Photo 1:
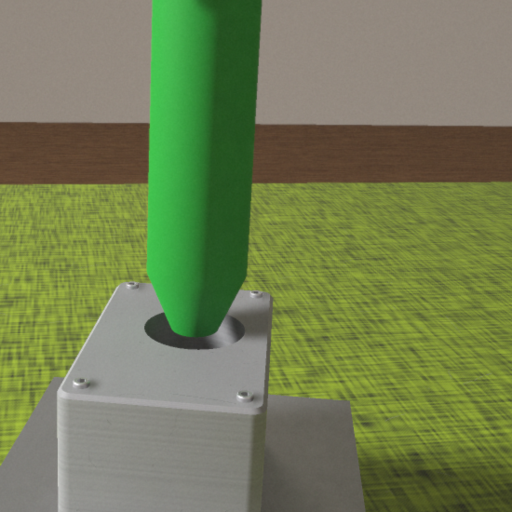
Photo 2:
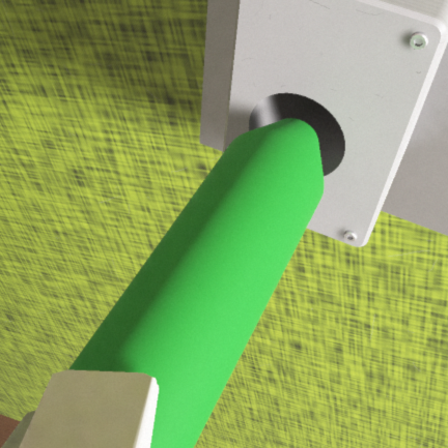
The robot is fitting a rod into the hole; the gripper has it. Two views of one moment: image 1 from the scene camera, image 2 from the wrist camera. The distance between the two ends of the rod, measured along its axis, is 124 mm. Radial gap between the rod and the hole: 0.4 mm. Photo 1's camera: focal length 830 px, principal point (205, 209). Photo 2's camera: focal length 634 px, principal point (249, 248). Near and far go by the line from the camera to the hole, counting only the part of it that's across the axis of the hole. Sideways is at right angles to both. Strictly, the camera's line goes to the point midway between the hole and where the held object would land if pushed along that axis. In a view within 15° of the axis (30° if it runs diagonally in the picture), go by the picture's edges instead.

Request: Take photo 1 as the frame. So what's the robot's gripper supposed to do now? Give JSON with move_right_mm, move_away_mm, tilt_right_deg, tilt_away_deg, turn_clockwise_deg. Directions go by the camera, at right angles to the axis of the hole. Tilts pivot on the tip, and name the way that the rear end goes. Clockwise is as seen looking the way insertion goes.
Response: {"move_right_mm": 0.0, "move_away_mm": -0.1, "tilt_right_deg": 0, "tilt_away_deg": 0, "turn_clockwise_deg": 0}
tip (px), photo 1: (194, 327)
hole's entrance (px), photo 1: (194, 328)
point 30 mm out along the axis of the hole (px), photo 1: (198, 228)
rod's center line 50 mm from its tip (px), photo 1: (201, 157)
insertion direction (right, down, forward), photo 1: [-0.04, 0.96, 0.27]
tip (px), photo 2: (295, 138)
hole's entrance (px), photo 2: (295, 138)
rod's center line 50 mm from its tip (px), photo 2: (221, 260)
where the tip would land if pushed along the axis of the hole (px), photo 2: (295, 138)
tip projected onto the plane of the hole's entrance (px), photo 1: (194, 327)
